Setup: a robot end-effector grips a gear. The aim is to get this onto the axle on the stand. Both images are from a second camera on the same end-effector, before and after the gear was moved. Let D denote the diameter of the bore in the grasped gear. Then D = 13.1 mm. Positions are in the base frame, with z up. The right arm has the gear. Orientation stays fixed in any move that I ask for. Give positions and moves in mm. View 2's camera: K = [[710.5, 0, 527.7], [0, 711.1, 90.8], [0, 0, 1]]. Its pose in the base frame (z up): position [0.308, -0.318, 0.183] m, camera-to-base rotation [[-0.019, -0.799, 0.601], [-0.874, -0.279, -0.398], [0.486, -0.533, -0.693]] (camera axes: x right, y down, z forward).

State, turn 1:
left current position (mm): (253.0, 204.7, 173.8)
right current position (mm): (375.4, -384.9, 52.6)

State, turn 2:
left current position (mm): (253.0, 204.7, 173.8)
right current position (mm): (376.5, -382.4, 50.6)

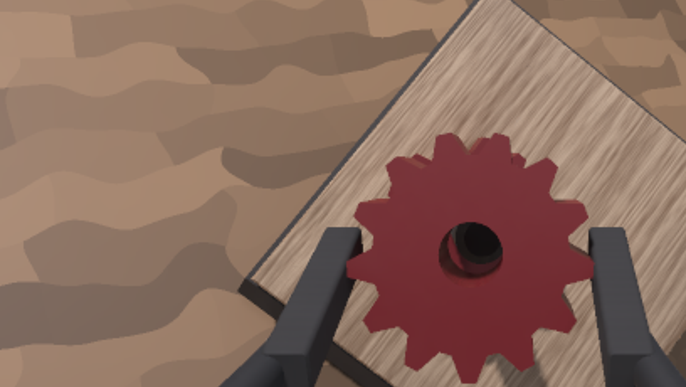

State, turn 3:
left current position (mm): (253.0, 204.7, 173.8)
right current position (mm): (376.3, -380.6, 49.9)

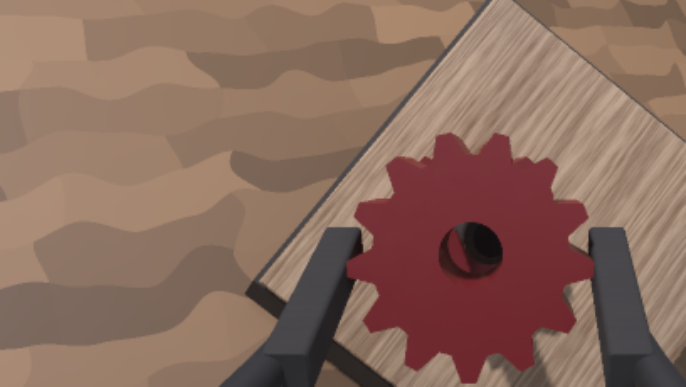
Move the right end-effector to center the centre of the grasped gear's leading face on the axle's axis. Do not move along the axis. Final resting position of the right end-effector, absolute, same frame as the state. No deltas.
(377.2, -384.0, 51.7)

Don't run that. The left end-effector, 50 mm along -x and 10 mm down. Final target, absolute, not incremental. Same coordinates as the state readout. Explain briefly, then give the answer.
Now at (253.0, 204.7, 173.8)
Move by (-50.0, 0.0, -10.0)
x: 253.0 - 50.0 = 203.0
y: 204.7 + 0.0 = 204.7
z: 173.8 - 10.0 = 163.8
Final answer: (203.0, 204.7, 163.8)

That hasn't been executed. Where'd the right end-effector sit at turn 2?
(376.5, -382.4, 50.6)
